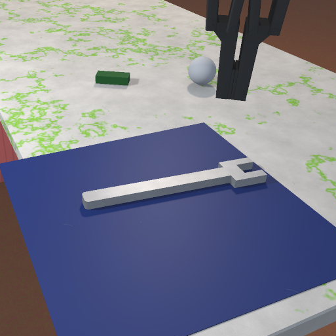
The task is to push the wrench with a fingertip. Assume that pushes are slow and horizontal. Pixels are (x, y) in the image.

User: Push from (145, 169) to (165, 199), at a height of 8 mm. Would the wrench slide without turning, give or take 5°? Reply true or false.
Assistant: false
